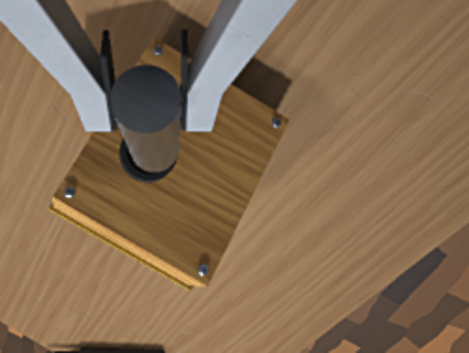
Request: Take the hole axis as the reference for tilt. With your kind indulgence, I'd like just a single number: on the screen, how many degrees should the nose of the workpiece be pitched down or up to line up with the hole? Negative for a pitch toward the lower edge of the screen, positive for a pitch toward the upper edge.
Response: -3°

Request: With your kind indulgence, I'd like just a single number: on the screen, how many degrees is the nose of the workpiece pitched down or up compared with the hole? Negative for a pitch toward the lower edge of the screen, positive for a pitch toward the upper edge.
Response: +3°

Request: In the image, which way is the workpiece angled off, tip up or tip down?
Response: Tip up

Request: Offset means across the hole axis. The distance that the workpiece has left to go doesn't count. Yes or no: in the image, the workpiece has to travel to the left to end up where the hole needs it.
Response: No

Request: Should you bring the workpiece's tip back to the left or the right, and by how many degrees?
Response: The left, 12°

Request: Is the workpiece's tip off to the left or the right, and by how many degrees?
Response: The right, 12°

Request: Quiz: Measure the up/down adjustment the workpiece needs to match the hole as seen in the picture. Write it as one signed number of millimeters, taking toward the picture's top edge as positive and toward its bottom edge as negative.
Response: +4 mm

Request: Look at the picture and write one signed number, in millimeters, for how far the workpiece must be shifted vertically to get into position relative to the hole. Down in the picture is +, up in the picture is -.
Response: -4 mm
